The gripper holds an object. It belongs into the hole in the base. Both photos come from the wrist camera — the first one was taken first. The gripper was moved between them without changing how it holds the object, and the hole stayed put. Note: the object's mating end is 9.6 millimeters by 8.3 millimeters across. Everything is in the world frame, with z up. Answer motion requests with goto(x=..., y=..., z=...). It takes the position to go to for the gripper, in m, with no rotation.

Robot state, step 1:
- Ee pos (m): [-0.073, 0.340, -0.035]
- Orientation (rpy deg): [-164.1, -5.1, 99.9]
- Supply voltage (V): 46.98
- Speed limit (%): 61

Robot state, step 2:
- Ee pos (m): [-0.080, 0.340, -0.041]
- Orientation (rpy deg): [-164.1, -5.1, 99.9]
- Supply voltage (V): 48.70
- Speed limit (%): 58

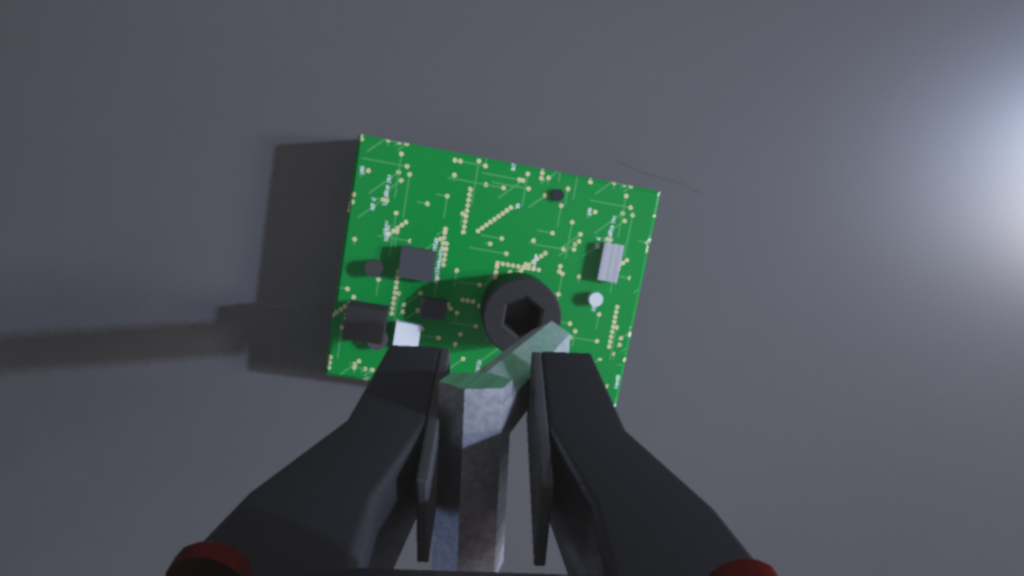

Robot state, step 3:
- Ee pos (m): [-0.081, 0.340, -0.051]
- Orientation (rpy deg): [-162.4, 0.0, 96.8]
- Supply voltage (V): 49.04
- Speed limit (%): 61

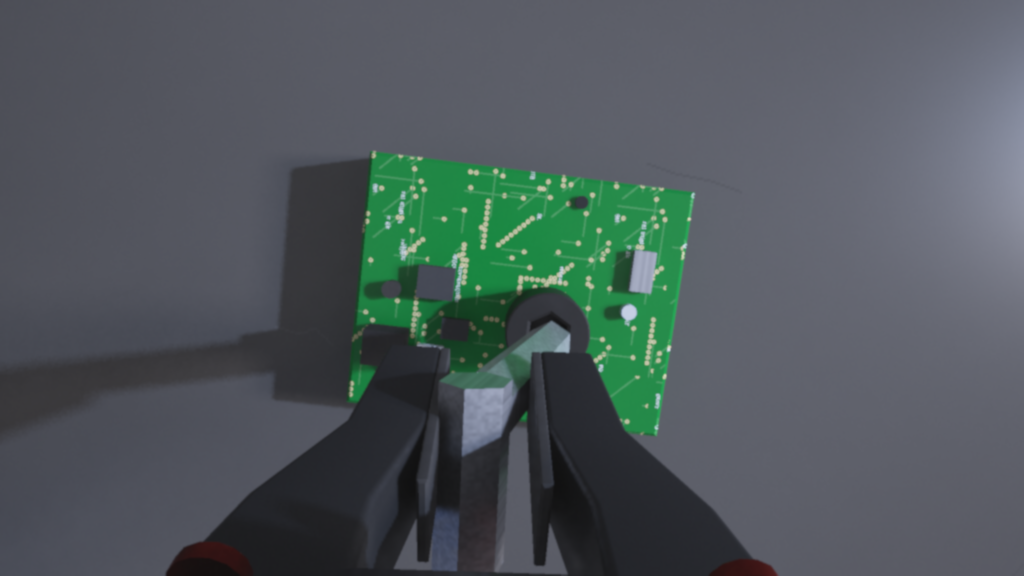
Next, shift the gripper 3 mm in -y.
goto(x=-0.081, y=0.337, z=-0.051)
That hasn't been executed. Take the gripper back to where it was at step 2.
goto(x=-0.080, y=0.340, z=-0.041)
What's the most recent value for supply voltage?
49.04 V
